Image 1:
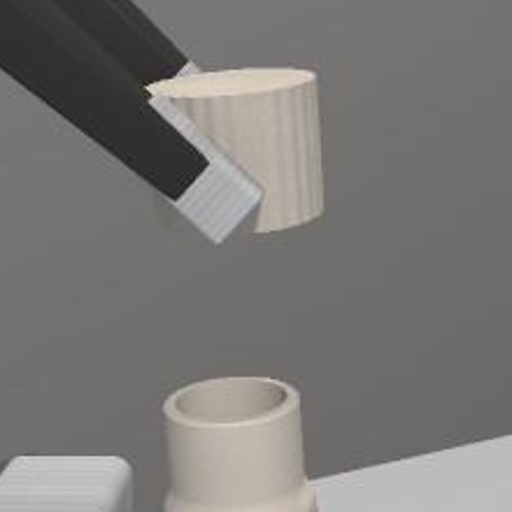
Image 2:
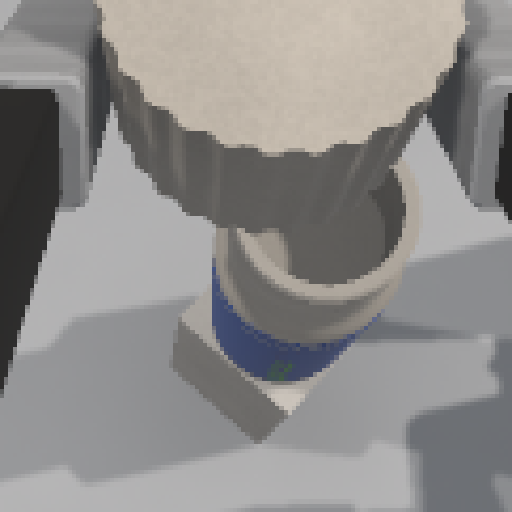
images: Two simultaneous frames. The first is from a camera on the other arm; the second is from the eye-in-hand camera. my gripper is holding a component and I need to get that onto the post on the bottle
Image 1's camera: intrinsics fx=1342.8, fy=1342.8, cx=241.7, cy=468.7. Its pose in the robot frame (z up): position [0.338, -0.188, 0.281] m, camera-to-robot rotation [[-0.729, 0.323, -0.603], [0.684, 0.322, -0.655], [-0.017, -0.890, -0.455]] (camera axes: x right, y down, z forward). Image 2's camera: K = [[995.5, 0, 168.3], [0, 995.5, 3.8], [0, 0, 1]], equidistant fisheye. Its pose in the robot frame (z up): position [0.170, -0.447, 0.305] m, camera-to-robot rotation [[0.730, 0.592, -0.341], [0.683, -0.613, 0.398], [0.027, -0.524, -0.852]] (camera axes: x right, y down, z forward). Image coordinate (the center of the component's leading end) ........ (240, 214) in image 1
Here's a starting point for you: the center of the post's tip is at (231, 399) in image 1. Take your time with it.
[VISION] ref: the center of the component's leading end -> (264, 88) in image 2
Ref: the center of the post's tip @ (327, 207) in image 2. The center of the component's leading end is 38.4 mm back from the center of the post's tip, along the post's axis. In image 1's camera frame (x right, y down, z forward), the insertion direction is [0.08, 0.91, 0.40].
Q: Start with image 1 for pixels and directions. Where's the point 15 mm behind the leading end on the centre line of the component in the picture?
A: (234, 145)

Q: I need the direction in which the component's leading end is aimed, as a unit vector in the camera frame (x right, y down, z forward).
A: [0.08, 0.91, 0.41]

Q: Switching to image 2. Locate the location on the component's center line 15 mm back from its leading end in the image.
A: (273, 33)

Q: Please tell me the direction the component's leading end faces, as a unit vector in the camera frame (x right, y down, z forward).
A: [0.02, 0.47, 0.88]

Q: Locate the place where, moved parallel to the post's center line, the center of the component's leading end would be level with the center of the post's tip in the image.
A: (251, 183)

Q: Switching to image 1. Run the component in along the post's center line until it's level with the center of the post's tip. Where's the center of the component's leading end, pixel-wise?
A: (252, 380)

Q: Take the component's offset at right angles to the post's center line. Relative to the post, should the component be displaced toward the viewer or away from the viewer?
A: Toward the viewer

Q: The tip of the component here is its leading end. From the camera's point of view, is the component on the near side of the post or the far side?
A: The far side.

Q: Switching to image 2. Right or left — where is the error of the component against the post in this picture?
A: Left

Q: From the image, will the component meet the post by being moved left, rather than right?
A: No
